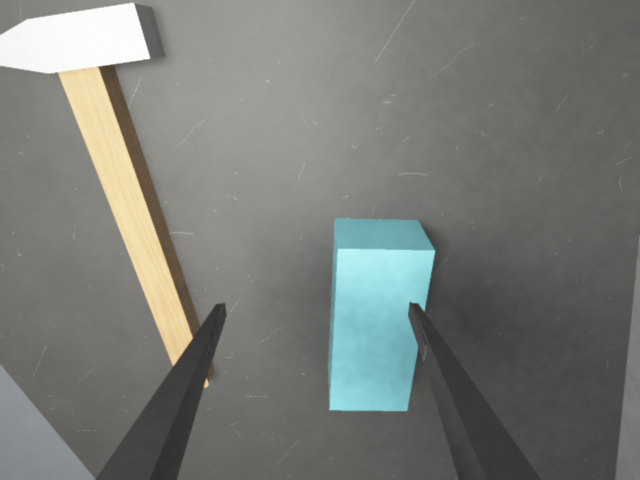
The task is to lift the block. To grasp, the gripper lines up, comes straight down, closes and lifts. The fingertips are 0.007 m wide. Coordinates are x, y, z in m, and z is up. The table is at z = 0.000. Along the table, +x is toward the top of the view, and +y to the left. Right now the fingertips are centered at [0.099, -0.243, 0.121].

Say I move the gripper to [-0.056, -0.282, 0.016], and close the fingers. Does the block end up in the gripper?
No

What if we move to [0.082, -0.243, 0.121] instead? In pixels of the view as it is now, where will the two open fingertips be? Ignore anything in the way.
[230, 341] and [404, 340]

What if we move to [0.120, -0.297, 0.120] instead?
[358, 264] and [549, 263]

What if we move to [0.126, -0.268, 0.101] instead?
[287, 228] and [462, 228]

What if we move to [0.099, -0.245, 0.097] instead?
[241, 278] and [403, 277]

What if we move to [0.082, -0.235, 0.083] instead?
[229, 291] and [375, 291]

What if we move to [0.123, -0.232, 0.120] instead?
[191, 257] and [385, 256]

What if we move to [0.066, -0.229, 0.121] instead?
[202, 368] and [369, 367]
